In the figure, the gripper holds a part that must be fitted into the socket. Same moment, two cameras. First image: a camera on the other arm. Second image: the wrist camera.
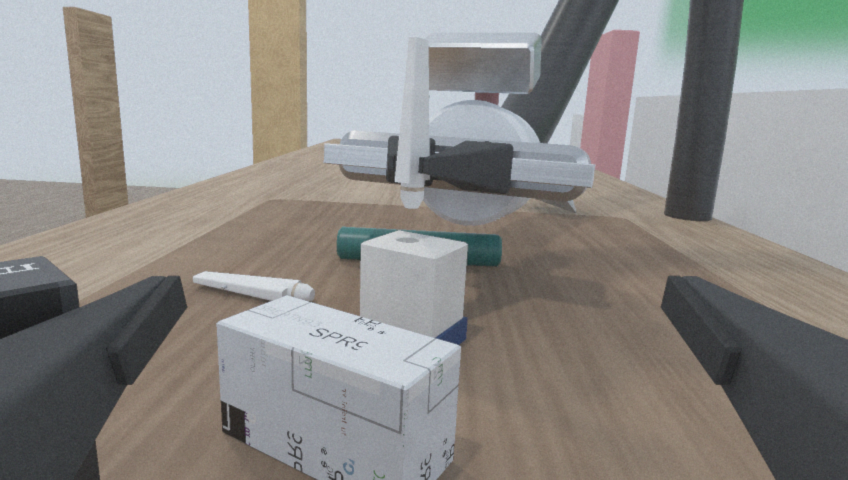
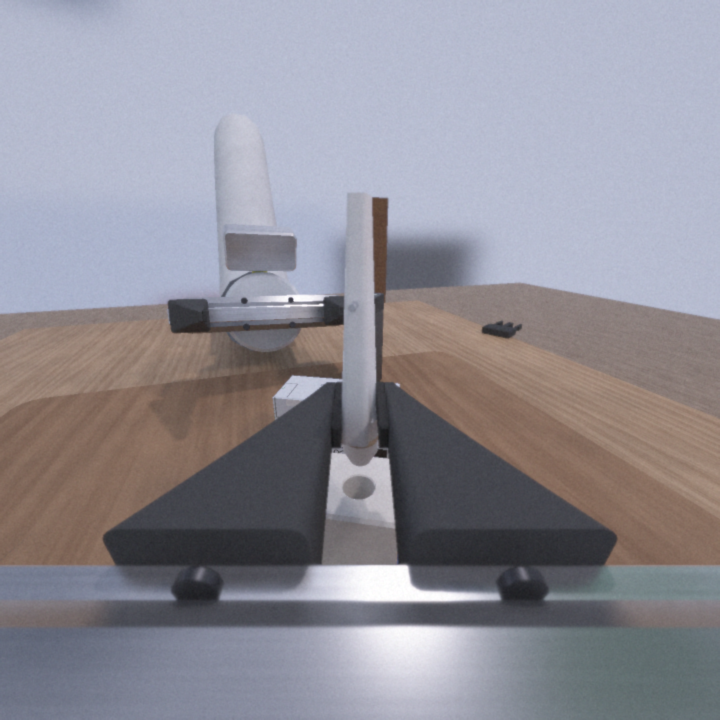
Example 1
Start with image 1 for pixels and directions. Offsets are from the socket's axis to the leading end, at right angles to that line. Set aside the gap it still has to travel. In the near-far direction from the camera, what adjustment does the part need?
Move it nearer the camera.

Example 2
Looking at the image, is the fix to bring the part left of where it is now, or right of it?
The fix is to bring it left.

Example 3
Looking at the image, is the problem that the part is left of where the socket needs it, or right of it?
It's right of it.
